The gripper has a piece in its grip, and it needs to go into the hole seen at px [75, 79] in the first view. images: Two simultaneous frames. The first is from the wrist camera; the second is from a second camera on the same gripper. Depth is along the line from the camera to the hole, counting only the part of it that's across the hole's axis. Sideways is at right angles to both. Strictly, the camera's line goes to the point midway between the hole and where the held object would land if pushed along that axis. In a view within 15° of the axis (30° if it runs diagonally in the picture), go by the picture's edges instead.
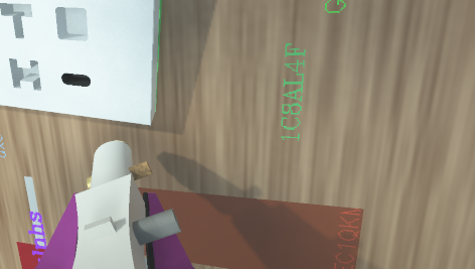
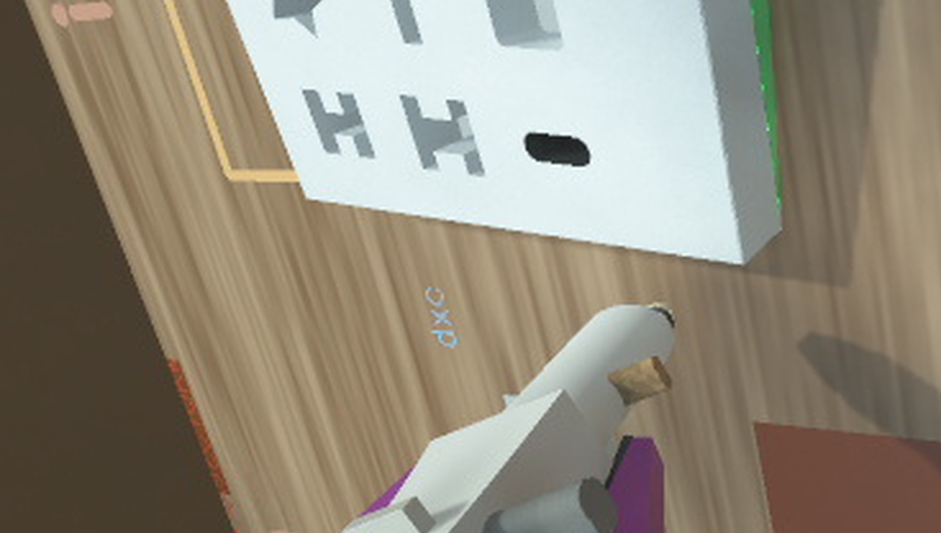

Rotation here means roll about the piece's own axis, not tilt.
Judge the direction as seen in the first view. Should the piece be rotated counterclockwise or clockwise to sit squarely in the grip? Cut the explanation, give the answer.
clockwise
